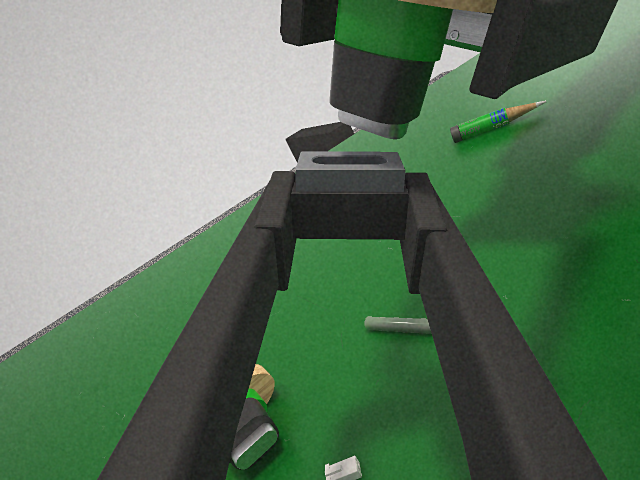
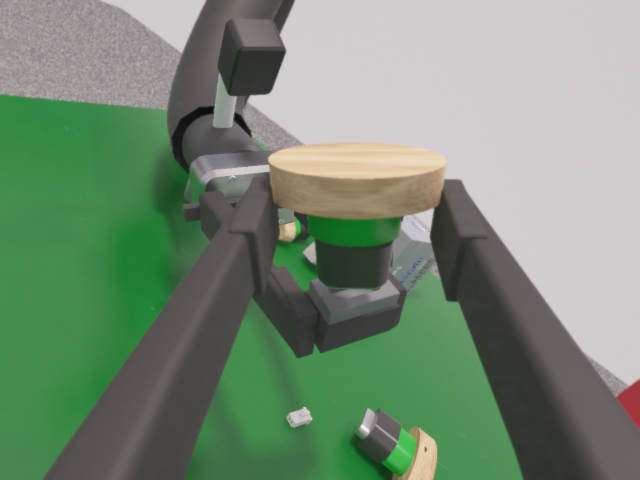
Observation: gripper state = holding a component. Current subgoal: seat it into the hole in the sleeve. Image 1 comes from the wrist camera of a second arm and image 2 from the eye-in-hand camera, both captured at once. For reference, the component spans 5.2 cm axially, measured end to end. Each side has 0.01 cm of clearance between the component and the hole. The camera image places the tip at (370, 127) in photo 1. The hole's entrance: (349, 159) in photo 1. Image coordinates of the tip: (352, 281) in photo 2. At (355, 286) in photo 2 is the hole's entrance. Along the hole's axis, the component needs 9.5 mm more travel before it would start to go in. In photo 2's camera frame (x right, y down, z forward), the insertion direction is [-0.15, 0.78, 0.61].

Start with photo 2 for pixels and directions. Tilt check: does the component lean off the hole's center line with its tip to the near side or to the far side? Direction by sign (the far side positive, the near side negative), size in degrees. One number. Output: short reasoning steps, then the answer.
If it were straight, the component would be seen about 48° from end-on
It's seen about 50° from end-on
Its rear end leans 50 - 48 = 2° to the far side, so its tip points to the near side
Final answer: -2

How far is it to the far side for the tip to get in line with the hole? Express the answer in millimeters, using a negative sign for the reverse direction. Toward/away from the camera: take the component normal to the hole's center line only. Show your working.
Photo 2: tip at (352, 281), hole at (355, 286)
Photo 1: tip at (370, 127), hole at (349, 159)
Let g be the gap along the axis, d the offset away from photo 2's camera, and s the offset to the right in photo 2
s ≈ -1.8 mm
In photo 2 it looks 1.3 mm out along the axis: 0.73 g + 0.68 d = 1.3
In photo 1 it looks 10.6 mm out along the axis: 0.96 g - 0.22 d + 0.19 s = 10.6
Solving: g = 9.5 mm, d = -8.3 mm
Final answer: 8.3

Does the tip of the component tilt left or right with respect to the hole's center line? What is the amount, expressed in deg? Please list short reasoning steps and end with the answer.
Tip at (352, 281)
50 mm back along its center line: (356, 165)
If it were straight, that would be at (383, 171)
The difference has a component of 28.5 px left
At about 3.07 px/mm, that's 28.5 / 3.07 = 9.3 mm
Its rear end leans asin(9.3 / 50) = 11° that way, so its tip points right
Final answer: Right, 11°

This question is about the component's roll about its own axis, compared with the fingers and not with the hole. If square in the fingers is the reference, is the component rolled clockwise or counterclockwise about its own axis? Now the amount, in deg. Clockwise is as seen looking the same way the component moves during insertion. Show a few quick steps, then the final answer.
Across its tip, its midline runs from (323, 281) to (381, 282)
Square in the fingers, that would run from (323, 281) to (381, 282)
So it's rolled about 0°
Final answer: 0°

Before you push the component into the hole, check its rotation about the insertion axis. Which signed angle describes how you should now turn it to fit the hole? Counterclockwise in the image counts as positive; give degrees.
+31°
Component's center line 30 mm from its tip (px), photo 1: (389, 26)
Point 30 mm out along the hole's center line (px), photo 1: (351, 60)
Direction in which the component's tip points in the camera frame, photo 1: [-0.11, 0.80, 0.59]
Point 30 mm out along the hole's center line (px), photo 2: (371, 230)
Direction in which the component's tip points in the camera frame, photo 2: [0.02, 0.83, 0.56]
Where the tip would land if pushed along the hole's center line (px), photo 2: (347, 298)
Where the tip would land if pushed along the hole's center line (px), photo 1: (369, 155)

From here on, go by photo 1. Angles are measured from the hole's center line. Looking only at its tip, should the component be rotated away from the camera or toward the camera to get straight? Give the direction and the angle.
Toward the camera, 8°

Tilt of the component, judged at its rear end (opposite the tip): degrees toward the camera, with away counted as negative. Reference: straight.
8°

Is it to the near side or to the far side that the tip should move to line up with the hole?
Near side
